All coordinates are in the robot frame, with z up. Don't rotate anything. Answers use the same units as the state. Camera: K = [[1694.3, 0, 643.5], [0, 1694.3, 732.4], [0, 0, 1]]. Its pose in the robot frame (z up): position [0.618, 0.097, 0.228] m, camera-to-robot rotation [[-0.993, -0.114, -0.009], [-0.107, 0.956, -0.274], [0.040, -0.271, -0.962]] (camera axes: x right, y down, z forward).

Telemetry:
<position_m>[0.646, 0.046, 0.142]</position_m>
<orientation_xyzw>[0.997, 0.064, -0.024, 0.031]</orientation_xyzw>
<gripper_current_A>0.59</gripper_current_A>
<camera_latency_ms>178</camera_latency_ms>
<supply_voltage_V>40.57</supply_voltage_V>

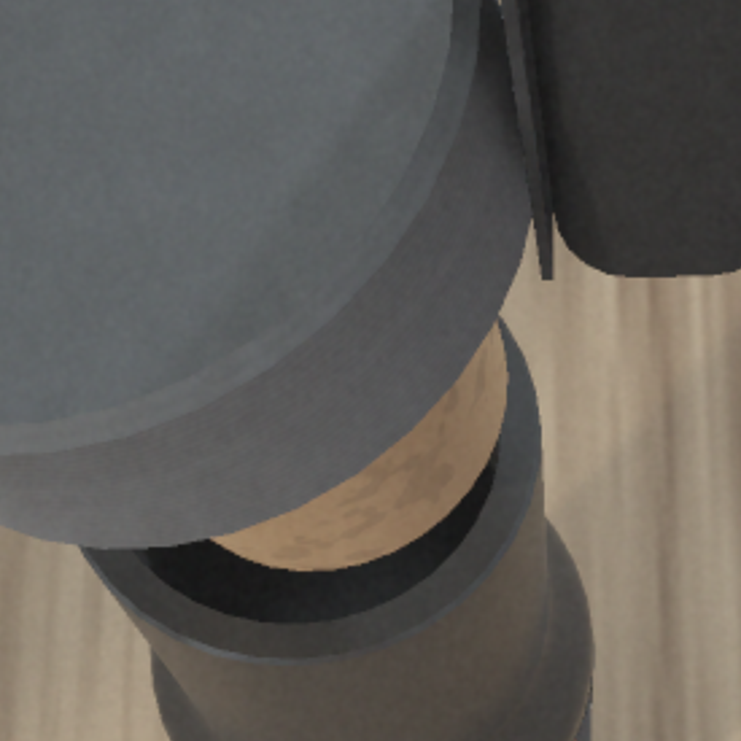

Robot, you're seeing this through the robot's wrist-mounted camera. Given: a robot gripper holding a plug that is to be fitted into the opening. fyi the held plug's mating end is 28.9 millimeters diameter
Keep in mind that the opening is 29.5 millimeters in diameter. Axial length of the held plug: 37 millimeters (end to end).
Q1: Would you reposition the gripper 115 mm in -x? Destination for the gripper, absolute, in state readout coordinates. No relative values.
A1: [0.531, 0.046, 0.142]

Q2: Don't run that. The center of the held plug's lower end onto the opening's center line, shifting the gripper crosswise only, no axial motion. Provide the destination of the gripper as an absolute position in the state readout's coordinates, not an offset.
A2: [0.650, 0.045, 0.142]
